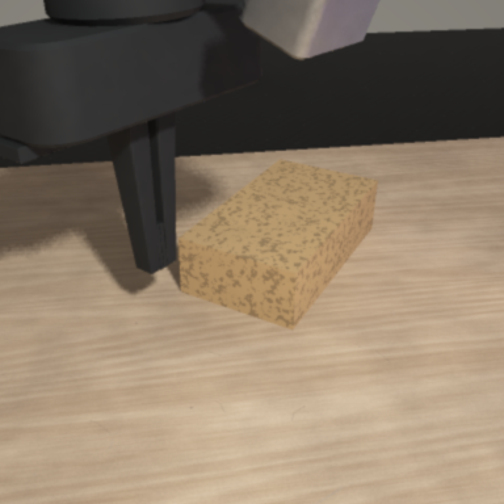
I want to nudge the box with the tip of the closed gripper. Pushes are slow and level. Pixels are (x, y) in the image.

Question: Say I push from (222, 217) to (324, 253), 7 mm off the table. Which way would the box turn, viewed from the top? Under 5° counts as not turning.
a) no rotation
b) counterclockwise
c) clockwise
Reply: c
